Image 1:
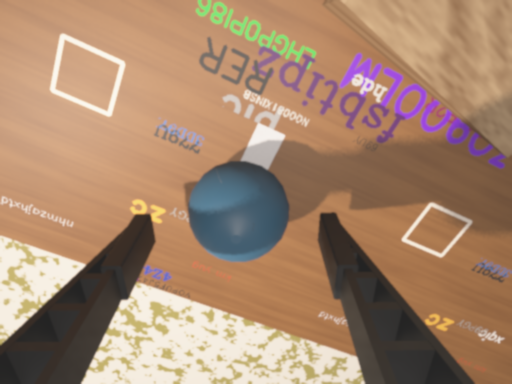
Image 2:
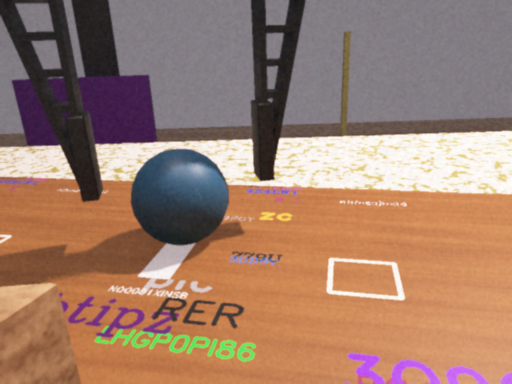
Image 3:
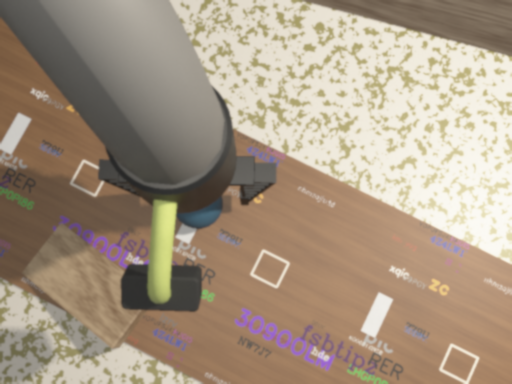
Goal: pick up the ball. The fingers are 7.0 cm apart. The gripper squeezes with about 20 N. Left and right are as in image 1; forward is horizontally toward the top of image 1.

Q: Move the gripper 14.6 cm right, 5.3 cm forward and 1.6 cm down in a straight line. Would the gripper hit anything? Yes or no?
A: Yes
